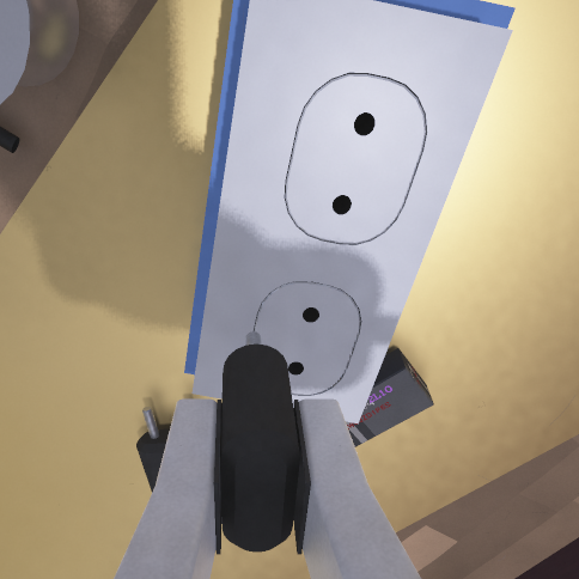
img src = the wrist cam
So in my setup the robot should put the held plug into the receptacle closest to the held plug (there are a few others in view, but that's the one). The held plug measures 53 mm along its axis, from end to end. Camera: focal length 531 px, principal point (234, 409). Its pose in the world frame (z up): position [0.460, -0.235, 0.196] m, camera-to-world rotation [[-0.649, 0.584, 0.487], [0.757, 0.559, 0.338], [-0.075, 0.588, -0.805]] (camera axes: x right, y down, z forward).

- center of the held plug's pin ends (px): (252, 365)
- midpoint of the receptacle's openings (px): (303, 342)
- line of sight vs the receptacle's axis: 29.0 deg
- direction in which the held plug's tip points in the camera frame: [0.00, -0.63, 0.78]
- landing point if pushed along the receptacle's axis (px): (254, 345)
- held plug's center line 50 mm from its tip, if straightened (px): (241, 485)
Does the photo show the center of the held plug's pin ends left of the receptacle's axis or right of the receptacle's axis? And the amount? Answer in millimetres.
left, 15.0 mm
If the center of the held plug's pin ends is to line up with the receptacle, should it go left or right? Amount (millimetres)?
right, 15.0 mm
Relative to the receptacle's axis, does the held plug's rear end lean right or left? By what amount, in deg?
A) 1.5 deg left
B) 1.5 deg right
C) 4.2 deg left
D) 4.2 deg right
D
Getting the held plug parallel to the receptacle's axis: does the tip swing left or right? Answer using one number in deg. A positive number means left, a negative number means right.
-4.2
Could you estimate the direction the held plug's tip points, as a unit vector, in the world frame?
[0.01, -0.09, -1.00]
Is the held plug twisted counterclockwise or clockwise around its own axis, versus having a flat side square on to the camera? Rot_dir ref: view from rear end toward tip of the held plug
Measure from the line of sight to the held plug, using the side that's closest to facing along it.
clockwise
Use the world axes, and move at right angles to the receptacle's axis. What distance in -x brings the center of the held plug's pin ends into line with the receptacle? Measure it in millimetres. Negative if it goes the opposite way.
10.9
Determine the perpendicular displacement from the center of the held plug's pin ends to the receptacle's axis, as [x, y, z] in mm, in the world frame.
[-10.9, 10.3, 0.0]
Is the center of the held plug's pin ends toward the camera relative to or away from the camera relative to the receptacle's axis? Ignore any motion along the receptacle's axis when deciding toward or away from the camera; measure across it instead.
away
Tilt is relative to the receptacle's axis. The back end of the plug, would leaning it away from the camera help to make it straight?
No
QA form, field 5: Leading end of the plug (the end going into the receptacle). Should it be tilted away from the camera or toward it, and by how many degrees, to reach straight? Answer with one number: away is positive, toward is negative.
3.1°
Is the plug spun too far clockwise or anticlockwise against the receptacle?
anticlockwise
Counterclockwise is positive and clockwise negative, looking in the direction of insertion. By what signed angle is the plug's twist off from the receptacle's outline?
+9.5°
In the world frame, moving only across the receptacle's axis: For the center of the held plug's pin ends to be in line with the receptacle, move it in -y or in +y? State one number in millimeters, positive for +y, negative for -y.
10.3
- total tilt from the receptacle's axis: 5.2 deg
